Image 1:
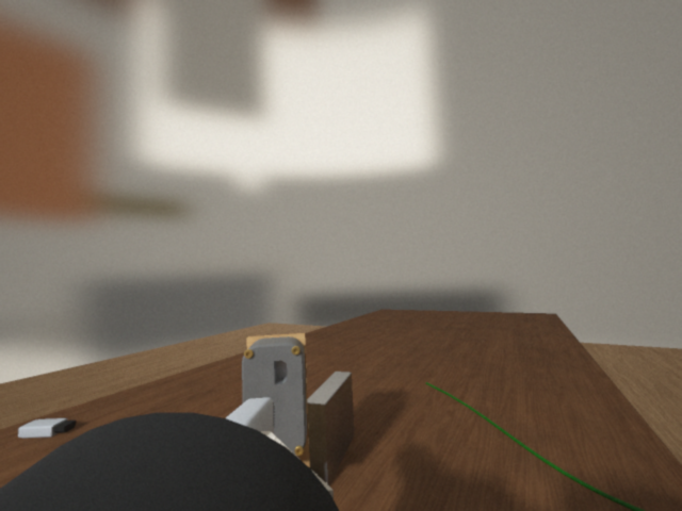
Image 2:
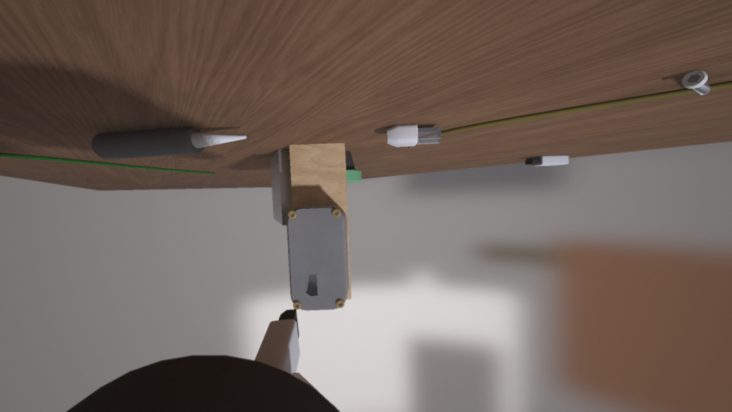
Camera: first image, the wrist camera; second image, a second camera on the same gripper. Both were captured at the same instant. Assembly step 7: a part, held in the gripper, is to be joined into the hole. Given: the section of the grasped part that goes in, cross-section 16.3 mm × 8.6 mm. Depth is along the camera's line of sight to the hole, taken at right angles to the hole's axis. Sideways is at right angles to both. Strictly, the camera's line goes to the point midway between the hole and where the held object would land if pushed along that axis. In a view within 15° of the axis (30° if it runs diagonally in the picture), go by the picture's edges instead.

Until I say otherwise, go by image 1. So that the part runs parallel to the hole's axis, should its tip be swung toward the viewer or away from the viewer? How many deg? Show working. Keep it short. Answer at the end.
Tip at [265, 415]
20 mm back along its center line: [255, 428]
If it were straight, that would be at [259, 436]
The difference has a component of 6.3 px toward the viewer
At about 2.39 px/mm, that's 6.3 / 2.39 = 2.6 mm
Its back end leans asin(2.6 / 20) = 7° that way, so its tip points away from the viewer
=> toward, 7 deg
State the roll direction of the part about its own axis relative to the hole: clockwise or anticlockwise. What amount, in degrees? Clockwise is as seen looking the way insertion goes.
anticlockwise, 1 deg
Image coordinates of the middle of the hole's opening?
[280, 372]
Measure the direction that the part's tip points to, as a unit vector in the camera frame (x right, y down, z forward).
[-0.02, 0.24, 0.97]
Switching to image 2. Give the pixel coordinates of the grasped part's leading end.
[289, 322]
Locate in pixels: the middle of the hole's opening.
[311, 285]
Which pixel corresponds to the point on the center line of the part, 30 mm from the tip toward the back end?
[277, 365]
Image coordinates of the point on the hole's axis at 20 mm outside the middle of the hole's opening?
[305, 295]
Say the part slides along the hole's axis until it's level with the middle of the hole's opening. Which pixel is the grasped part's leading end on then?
[312, 283]
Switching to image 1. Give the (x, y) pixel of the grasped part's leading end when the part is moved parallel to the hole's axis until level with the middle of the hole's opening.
[279, 373]
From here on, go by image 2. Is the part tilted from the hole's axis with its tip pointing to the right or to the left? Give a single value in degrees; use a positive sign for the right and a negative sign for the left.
-9
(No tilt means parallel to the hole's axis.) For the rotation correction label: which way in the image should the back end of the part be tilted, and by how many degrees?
Left, 9°
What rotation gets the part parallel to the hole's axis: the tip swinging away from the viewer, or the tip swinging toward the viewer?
away
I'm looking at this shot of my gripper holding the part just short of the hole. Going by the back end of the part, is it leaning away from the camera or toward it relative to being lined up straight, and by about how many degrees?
Away from the camera, 6°
